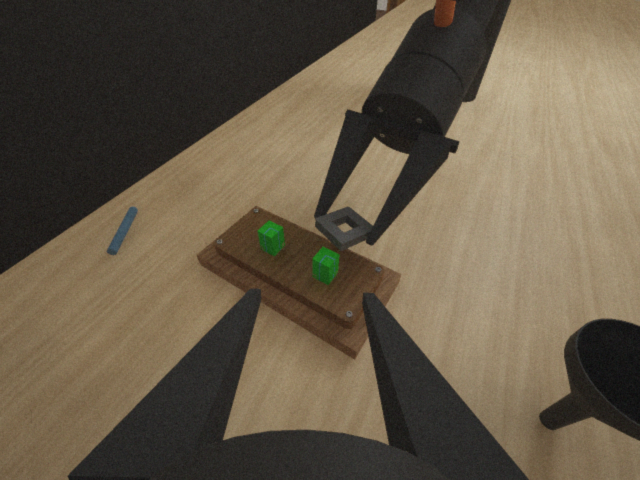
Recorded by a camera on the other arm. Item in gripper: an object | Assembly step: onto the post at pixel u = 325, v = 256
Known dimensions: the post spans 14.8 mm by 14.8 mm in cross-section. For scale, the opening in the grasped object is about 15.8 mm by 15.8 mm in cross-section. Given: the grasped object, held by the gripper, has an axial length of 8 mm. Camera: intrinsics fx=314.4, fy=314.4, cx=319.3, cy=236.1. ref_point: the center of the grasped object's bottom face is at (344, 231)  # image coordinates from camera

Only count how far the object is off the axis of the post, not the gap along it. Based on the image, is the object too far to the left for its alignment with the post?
No

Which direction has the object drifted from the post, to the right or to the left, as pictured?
It has drifted to the right.

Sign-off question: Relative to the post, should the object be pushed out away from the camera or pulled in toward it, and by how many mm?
In toward the camera, 25.2 mm

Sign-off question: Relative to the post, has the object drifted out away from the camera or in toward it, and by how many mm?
Out away from the camera, 25.2 mm

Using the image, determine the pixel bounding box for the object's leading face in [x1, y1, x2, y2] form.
[314, 213, 375, 251]

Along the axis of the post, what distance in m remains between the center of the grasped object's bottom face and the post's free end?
0.0029 m

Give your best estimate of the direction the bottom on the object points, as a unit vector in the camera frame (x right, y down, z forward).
[-0.08, 0.76, 0.65]

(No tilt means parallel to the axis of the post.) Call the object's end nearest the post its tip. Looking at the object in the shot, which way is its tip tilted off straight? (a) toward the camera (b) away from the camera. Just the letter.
a

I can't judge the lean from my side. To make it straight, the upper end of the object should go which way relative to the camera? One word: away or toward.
toward

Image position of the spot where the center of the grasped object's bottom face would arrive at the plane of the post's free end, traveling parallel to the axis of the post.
(344, 233)

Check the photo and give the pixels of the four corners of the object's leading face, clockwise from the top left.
(314, 226), (347, 213), (375, 236), (340, 251)

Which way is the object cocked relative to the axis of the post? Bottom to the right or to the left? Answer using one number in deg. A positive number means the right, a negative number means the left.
-3

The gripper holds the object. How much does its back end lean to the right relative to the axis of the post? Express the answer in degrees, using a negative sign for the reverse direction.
3

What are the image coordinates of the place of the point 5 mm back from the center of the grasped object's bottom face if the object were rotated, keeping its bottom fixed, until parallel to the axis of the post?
(344, 226)

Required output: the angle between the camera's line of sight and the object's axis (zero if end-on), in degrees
51°

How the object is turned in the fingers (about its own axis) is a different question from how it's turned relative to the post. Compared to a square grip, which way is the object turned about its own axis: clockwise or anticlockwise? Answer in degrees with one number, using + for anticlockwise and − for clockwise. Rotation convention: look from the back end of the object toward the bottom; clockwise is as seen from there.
-22

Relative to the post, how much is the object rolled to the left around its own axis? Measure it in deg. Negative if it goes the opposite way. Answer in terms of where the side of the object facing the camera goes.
22

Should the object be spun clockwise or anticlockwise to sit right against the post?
anticlockwise

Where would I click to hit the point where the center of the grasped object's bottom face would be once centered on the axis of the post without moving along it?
(326, 254)

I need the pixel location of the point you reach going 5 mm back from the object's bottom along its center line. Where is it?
(345, 226)

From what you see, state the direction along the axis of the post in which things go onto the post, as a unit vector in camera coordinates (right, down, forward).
[-0.01, 0.69, 0.72]

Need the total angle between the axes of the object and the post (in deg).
7°
